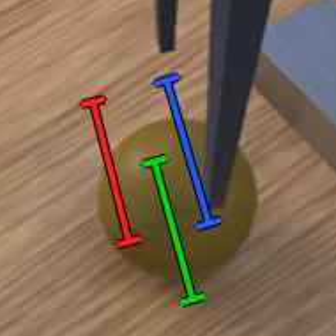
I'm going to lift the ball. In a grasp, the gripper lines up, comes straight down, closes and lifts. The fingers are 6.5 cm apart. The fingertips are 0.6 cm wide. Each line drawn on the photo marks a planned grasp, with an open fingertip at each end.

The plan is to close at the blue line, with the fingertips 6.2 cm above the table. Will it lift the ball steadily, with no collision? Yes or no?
No
